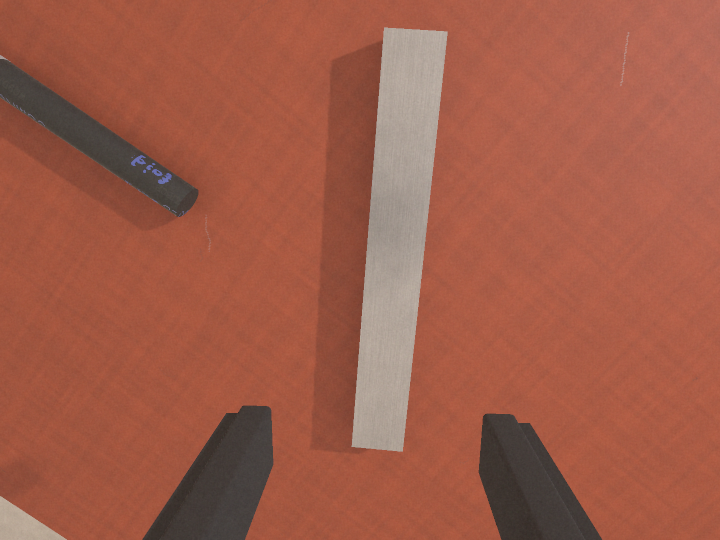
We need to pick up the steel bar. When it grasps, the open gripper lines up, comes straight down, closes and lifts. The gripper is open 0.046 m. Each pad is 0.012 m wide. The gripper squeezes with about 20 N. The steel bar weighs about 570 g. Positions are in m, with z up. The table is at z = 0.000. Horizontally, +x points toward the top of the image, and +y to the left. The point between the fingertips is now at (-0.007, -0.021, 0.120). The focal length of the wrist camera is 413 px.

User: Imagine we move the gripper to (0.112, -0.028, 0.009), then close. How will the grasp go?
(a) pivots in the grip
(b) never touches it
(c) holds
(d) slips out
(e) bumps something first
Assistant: a

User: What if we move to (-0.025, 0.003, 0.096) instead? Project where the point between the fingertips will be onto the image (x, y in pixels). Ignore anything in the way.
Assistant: (295, 440)

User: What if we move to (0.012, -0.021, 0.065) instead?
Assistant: (377, 293)
